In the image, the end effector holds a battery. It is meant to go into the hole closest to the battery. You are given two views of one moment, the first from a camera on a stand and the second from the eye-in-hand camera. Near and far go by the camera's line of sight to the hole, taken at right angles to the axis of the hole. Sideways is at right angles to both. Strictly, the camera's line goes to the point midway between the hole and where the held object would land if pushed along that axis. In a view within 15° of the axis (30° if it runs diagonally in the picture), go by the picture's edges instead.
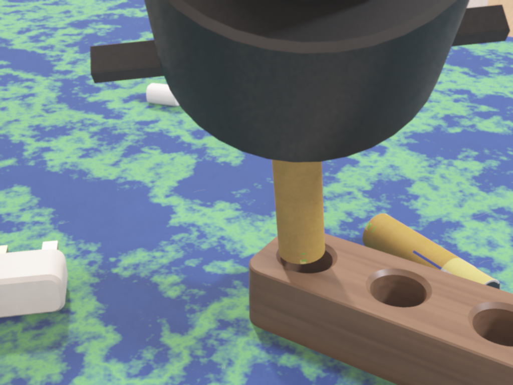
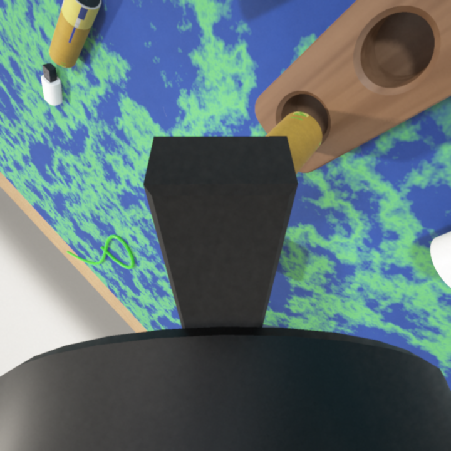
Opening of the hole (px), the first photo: (306, 255)
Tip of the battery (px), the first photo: (301, 250)
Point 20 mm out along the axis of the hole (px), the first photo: (308, 212)
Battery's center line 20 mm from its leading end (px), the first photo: (299, 208)
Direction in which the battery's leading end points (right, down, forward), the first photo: [0.08, 0.86, 0.51]
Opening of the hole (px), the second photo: (301, 122)
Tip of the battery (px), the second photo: (301, 133)
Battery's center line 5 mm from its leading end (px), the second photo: (295, 139)
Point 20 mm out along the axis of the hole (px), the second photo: (277, 141)
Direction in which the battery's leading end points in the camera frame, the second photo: [0.57, -0.64, 0.52]
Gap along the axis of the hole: 4 mm
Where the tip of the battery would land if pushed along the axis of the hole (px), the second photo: (305, 129)
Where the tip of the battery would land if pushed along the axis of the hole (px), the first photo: (301, 259)
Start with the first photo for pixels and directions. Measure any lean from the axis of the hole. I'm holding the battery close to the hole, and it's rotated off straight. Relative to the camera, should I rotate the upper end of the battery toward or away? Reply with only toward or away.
away
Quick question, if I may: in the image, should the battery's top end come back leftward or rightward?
It should come back 4° rightward.
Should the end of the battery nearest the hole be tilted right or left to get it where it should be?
left
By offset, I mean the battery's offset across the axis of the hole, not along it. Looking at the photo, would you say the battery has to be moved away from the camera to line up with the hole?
Yes
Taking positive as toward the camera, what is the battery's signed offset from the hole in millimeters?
+3 mm
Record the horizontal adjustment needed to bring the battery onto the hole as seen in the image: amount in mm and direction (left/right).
2 mm right
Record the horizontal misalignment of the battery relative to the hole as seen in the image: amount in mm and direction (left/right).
2 mm left
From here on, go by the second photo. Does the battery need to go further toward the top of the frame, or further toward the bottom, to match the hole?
Further toward the top
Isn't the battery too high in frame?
No
